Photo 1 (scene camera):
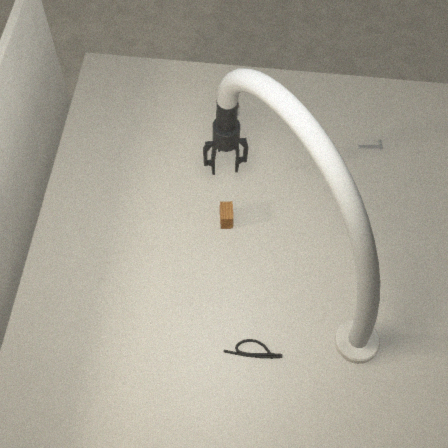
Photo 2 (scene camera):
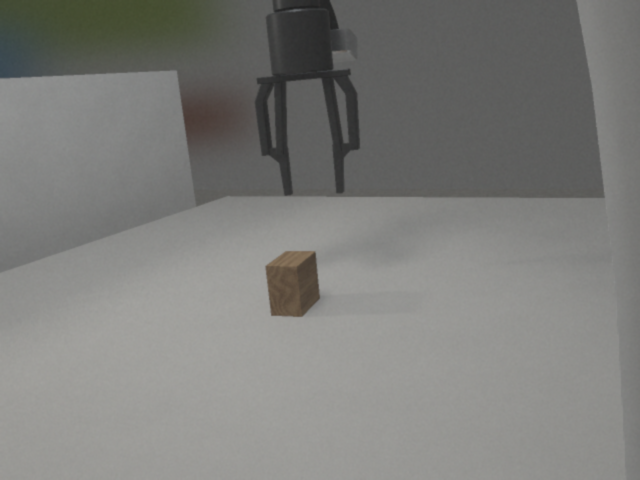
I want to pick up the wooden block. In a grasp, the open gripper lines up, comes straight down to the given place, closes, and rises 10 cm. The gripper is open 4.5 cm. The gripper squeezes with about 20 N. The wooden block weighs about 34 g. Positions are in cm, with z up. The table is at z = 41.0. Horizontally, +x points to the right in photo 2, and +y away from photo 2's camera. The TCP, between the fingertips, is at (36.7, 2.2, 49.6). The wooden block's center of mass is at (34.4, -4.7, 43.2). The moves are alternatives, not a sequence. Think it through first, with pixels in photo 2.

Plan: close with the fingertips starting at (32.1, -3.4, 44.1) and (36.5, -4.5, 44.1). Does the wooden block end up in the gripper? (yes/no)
Open fingertips: (268, 271) and (317, 270)
Their height above the table: 3.1 cm
Way in: clear.
The fingers overlap it by 1.3 cm from their tips.
Width at the pads: 2.8 cm
Once gripped, the pads press on it head-on.
Weight: about 34 g
Center of mass: (293, 282), 0.7 cm horizontally from the middle of where it's gripped
The pads can hold that.
Answer: yes

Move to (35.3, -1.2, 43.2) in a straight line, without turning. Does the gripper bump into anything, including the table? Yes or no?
Path of the gripper's tip: (314, 193) to (305, 270)
Height above the table: 8.6 cm to 2.2 cm
Nothing is in the way.
Answer: No

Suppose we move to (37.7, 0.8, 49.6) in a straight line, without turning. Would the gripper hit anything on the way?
Path of the gripper's tip: (314, 193) to (325, 195)
Height above the table: 8.6 cm to 8.6 cm
Nothing is in the way.
Answer: No

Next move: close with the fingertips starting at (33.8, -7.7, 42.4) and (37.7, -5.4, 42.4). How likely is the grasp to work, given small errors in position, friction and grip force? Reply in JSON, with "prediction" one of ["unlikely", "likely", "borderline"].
Open fingertips: (286, 304) and (332, 291)
Their height above the table: 1.4 cm
Way in: clear.
The fingers overlap it by 3.1 cm from their tips.
They meet a corner or a slope.
That's too steep for friction to hold.
Answer: {"prediction": "unlikely"}
